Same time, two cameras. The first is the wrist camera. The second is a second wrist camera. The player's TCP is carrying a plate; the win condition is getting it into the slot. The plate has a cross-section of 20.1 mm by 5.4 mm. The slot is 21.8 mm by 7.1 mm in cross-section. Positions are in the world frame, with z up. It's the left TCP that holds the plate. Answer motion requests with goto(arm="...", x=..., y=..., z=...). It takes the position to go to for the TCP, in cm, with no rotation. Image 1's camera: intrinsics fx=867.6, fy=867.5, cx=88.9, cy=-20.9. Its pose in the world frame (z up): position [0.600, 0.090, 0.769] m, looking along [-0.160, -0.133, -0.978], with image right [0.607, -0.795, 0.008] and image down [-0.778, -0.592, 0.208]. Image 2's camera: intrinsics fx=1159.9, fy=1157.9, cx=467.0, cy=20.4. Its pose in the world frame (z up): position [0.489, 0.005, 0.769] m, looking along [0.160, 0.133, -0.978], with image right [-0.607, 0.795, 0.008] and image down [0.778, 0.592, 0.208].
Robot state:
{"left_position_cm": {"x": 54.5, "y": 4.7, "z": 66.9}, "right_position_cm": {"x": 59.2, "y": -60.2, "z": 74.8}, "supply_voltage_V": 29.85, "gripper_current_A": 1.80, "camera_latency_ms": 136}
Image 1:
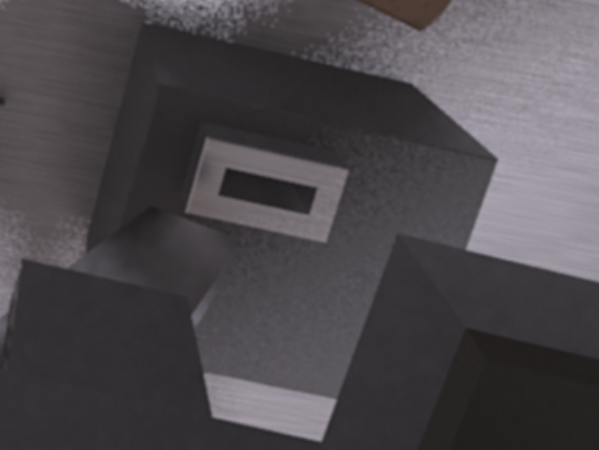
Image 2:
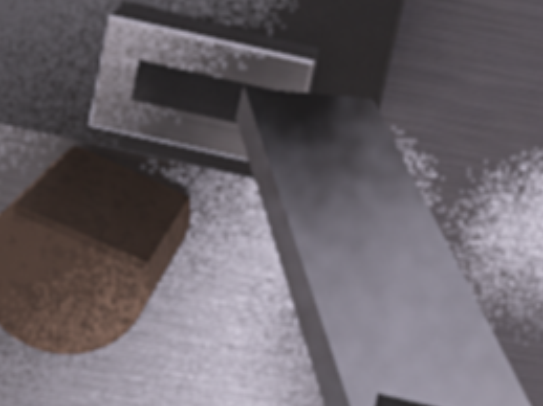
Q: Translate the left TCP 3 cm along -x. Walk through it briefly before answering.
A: Now at {"x": 54.5, "y": 4.7, "z": 66.9}
Move by {"x": -3.0, "y": 0.0, "z": 0.0}
x: 54.5 - 3.0 = 51.5
y: 4.7 + 0.0 = 4.7
z: 66.9 + 0.0 = 66.9
So: goto(arm="left", x=51.5, y=4.7, z=66.9)
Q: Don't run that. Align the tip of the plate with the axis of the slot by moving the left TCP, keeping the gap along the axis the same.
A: goto(arm="left", x=55.8, y=3.3, z=66.9)
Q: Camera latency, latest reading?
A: 136 ms
